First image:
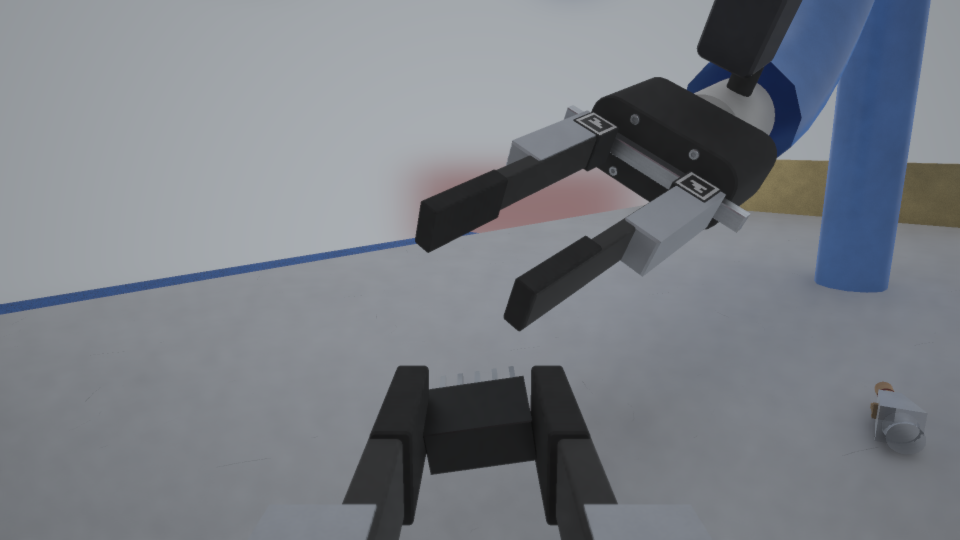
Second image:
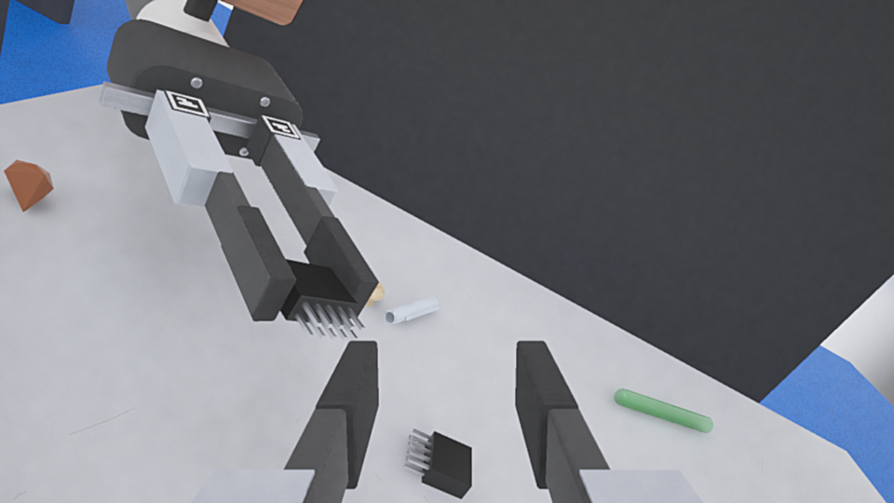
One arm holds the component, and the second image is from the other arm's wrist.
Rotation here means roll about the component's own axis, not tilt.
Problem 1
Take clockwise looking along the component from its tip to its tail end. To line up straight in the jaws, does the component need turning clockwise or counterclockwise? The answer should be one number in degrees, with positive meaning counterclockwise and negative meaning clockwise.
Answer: 9
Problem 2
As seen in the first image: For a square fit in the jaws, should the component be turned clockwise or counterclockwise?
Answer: clockwise
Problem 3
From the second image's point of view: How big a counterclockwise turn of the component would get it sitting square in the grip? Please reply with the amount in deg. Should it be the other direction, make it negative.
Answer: 9
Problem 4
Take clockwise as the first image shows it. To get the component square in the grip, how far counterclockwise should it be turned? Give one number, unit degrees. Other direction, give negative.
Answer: -9
